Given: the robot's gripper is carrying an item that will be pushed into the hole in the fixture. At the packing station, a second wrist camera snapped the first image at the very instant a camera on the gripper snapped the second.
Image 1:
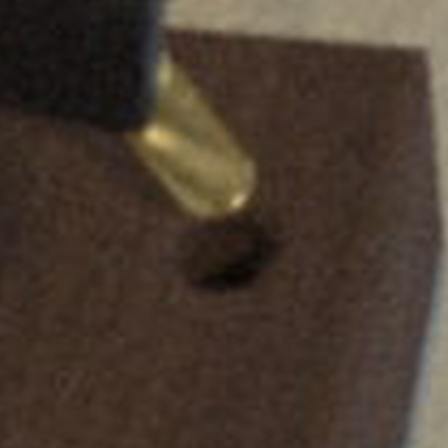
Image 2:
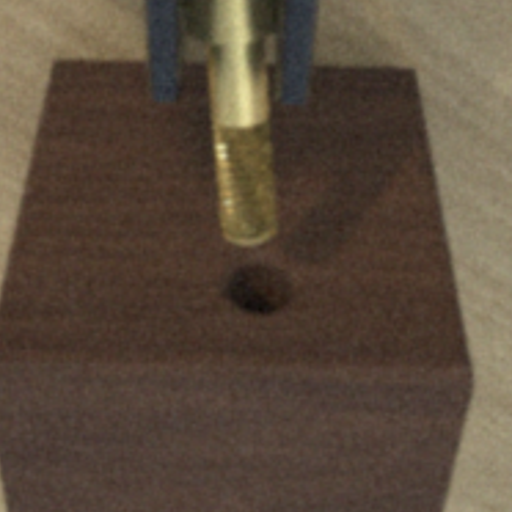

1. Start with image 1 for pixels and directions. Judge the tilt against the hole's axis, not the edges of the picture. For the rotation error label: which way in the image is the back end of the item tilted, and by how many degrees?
Left, 18°
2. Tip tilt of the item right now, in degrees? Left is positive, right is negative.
-18°
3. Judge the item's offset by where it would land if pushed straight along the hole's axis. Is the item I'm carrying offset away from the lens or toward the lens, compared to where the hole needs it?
It's offset toward the lens.
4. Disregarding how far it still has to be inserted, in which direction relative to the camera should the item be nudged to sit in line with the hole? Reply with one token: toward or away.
away
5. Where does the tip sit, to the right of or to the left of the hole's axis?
right
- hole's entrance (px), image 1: (220, 243)
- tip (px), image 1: (218, 184)
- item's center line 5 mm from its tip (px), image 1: (187, 147)
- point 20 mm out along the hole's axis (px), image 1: (179, 77)
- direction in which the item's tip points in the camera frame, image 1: [0.47, 0.59, 0.65]
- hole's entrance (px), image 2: (261, 281)
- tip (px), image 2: (249, 230)
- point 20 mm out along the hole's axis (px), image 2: (268, 152)
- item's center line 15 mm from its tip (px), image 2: (239, 102)
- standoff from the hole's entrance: 10.1 mm
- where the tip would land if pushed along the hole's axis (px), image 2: (246, 293)
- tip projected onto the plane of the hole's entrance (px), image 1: (237, 263)
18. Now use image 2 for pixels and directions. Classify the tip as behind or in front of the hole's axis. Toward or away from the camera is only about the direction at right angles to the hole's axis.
in front
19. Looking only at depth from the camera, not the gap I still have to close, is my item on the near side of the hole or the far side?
It's on the near side.
